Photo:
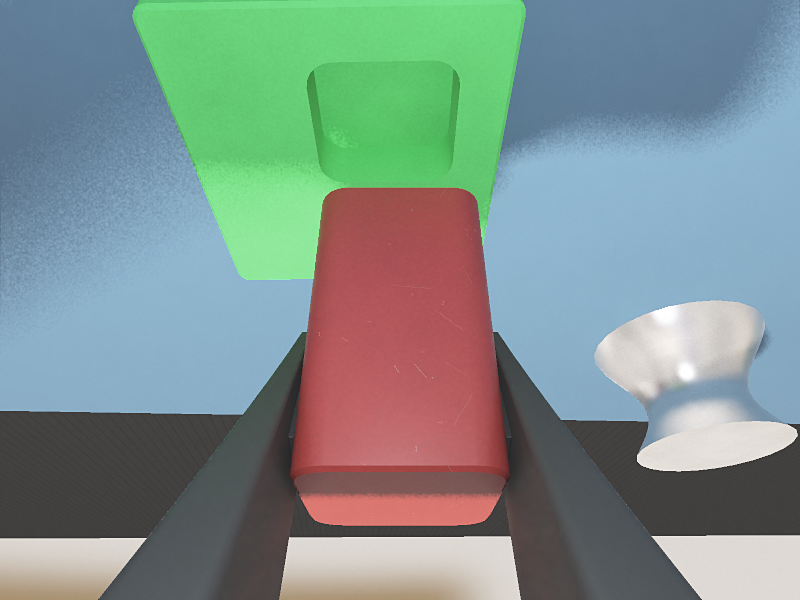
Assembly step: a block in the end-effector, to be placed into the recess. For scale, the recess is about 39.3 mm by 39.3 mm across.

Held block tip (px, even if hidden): (399, 239)
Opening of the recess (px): (384, 128)
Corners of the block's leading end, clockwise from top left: (323, 187), (476, 187), (462, 281), (337, 281)
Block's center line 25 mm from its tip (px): (399, 317)
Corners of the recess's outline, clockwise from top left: (302, 62), (462, 59), (451, 180), (322, 183)
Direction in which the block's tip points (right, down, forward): [0.00, -0.81, 0.58]
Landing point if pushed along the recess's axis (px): (397, 166)
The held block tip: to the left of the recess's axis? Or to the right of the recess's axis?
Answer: Right
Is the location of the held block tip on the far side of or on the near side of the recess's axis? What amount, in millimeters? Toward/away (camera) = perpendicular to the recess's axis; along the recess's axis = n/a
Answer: 13.6 mm to the far side
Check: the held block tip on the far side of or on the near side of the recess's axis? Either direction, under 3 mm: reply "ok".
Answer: Far side
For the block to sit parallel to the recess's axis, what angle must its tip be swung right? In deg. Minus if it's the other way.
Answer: -1
